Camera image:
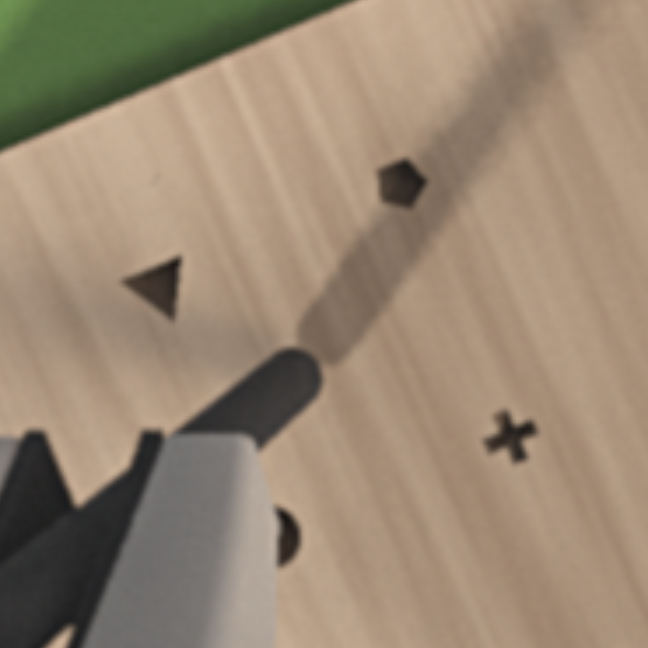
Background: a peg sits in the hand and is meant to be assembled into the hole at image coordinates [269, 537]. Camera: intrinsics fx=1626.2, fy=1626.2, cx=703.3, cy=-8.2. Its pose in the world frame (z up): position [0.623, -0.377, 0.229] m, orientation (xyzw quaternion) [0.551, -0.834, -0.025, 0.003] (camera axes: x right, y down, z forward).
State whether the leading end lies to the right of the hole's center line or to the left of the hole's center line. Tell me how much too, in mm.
Right, 2.9 mm

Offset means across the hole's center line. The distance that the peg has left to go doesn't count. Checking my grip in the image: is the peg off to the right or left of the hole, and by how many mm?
Right, 2.9 mm

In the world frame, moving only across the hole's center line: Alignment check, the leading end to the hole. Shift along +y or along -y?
+y

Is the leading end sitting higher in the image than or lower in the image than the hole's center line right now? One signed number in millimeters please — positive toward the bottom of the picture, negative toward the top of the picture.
-14.7

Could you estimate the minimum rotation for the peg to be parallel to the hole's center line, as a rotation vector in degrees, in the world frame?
[4, -1, 0]

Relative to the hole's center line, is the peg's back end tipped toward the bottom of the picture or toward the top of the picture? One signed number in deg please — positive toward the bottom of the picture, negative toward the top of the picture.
1

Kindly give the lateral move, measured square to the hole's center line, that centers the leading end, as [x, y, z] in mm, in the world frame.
[-12.4, 8.5, 0.0]

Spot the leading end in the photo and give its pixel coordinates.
(292, 378)

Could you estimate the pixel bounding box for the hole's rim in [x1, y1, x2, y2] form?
[236, 504, 302, 569]

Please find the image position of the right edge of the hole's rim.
(302, 537)

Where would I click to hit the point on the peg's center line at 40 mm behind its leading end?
(63, 573)

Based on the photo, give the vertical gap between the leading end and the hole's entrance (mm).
2.5 mm

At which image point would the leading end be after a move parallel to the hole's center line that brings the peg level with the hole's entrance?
(300, 370)

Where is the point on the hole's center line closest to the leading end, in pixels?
(260, 548)
